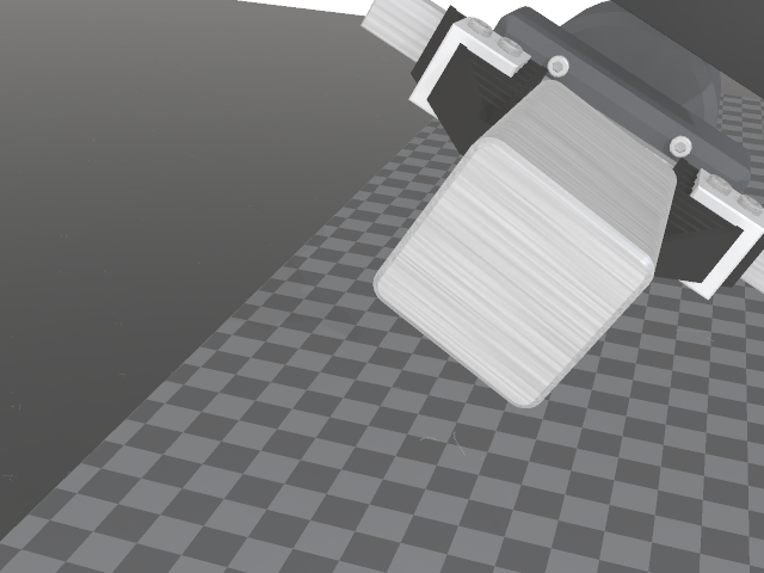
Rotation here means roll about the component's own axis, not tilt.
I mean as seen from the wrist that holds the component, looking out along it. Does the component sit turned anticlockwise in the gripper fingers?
yes
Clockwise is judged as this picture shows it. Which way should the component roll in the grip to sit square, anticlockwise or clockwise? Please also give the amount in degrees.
anticlockwise, 4°
